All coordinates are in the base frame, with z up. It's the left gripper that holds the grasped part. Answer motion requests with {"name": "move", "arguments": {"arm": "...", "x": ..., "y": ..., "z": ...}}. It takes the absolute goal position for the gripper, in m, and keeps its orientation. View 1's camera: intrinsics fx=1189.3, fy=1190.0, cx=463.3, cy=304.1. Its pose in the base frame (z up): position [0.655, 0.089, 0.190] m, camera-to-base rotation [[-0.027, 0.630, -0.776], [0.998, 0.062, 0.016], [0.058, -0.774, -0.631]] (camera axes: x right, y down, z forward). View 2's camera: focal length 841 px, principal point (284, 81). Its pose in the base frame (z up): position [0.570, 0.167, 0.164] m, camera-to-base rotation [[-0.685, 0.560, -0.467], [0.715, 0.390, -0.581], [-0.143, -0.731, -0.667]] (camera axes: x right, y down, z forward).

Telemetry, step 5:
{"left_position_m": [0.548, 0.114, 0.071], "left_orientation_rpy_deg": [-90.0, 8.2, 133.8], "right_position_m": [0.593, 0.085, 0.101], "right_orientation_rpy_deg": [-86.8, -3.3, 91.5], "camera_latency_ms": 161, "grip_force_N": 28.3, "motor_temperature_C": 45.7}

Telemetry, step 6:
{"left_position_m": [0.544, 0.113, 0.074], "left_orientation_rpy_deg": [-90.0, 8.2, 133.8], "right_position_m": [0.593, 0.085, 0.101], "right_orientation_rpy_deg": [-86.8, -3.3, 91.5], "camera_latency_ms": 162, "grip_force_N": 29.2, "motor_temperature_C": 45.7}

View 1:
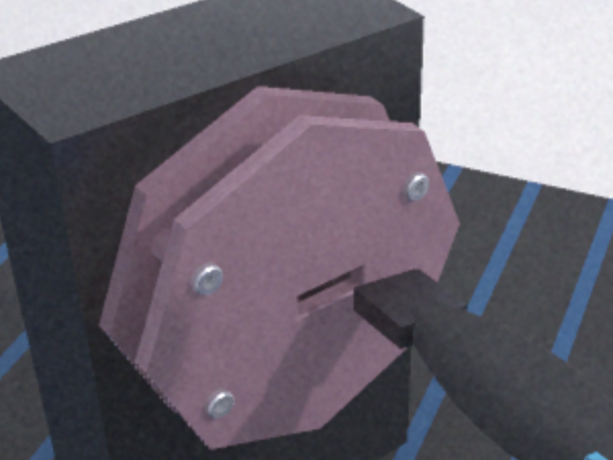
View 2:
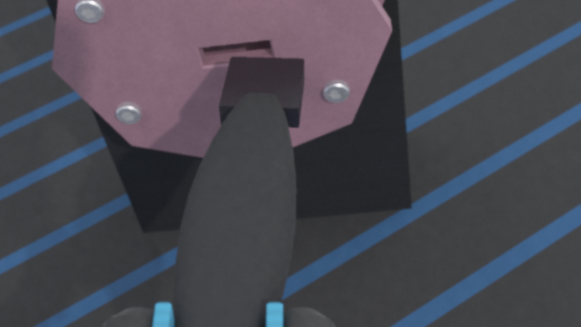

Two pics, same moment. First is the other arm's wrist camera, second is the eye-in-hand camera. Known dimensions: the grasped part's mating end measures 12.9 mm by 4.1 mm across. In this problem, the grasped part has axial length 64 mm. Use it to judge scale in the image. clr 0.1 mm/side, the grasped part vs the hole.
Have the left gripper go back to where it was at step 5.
{"name": "move", "arguments": {"arm": "left", "x": 0.548, "y": 0.114, "z": 0.071}}

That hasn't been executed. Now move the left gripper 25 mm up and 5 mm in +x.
{"name": "move", "arguments": {"arm": "left", "x": 0.549, "y": 0.113, "z": 0.099}}
